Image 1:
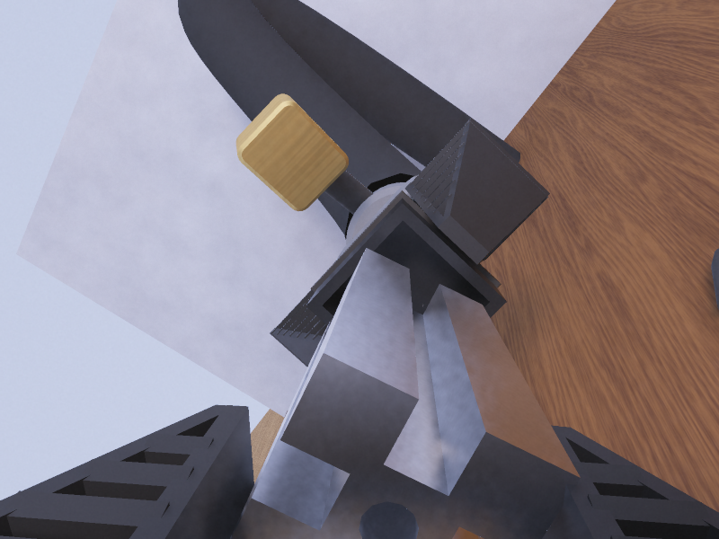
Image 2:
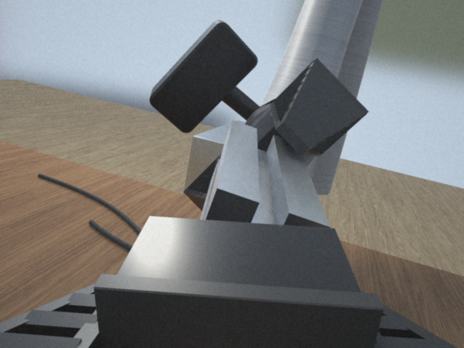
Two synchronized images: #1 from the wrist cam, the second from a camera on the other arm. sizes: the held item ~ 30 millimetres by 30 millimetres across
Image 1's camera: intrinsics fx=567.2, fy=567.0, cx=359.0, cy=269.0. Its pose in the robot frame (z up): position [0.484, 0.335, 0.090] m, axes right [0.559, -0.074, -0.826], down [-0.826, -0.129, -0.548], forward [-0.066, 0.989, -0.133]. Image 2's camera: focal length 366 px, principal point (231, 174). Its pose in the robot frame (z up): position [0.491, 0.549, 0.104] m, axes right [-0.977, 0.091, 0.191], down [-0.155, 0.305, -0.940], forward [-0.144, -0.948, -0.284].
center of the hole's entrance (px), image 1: (405, 303)
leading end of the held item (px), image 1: (395, 331)
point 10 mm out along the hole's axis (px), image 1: (405, 313)
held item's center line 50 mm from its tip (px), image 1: (392, 430)
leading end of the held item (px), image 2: (252, 255)
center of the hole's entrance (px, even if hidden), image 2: (236, 296)
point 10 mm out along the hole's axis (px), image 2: (238, 269)
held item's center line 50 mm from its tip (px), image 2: (253, 182)
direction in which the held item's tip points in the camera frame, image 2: [-0.05, 0.36, -0.93]
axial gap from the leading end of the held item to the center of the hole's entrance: 16 mm
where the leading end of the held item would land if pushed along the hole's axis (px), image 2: (252, 298)
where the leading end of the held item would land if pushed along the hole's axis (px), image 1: (396, 313)
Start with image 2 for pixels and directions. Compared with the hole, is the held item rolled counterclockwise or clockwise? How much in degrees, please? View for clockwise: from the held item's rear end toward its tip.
counterclockwise, 17°
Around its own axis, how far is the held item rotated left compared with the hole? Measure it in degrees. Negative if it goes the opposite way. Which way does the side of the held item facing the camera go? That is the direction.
-17
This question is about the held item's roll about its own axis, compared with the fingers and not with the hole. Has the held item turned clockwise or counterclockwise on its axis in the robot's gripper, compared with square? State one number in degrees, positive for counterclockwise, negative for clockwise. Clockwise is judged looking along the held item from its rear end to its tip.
-24
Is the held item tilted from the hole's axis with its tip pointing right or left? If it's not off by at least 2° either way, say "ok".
ok
